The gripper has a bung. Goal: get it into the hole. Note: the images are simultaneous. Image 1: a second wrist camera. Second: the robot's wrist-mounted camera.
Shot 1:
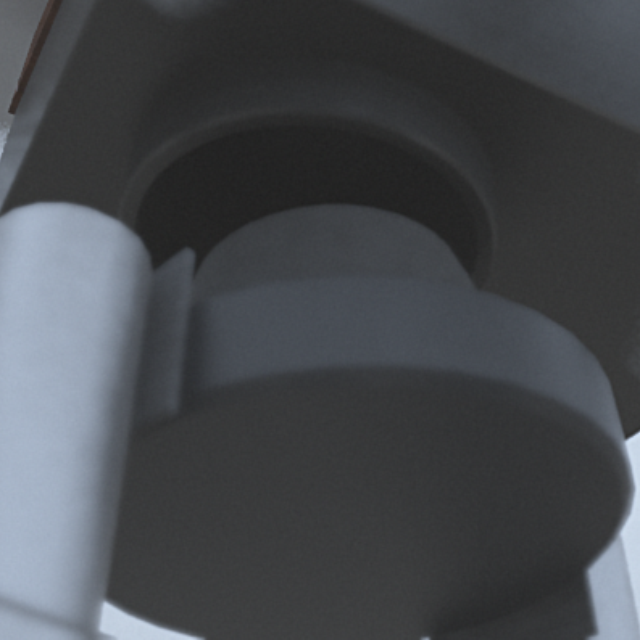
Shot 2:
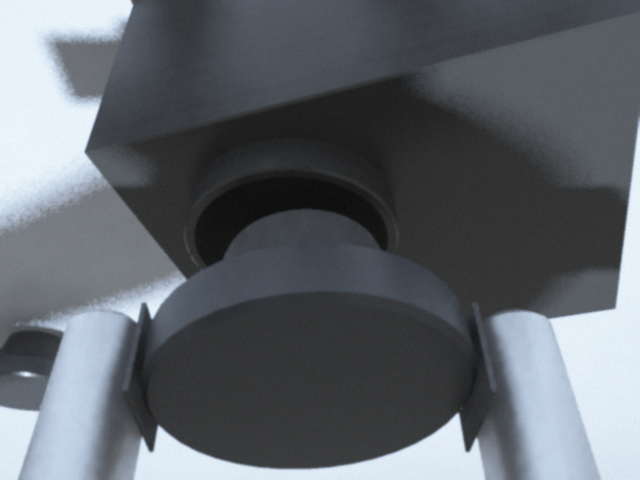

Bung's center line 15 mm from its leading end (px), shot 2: [307, 339]
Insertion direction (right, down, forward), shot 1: [0.04, -0.76, 0.64]
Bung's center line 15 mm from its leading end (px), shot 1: [337, 432]
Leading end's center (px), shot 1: [328, 297]

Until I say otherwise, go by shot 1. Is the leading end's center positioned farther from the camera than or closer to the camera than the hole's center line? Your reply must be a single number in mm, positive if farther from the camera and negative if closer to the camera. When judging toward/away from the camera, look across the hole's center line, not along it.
0.4

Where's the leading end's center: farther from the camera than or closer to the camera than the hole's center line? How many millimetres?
0.4 mm farther
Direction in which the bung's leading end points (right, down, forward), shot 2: [-0.06, -0.72, 0.69]
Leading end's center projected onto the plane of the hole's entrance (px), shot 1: [330, 254]

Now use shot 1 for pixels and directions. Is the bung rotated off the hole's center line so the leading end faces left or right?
Left
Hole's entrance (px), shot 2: [291, 244]
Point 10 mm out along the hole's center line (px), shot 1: [300, 332]
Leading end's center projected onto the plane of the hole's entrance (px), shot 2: [302, 239]
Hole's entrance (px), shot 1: [306, 250]
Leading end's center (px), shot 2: [302, 265]

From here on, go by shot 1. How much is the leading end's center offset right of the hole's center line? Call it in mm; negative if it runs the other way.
2.4

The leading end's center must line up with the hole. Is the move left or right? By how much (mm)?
2.4 mm left

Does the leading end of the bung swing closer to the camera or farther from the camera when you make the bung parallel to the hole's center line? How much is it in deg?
1.2° closer

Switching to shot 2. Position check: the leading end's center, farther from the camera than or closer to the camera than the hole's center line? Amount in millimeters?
1.4 mm closer

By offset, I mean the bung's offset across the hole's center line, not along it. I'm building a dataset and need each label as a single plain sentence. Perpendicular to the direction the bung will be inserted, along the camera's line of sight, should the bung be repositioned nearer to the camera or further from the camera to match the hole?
It should be repositioned further from the camera.

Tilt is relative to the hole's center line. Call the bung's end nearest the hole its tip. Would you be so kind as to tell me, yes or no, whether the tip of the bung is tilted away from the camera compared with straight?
Yes
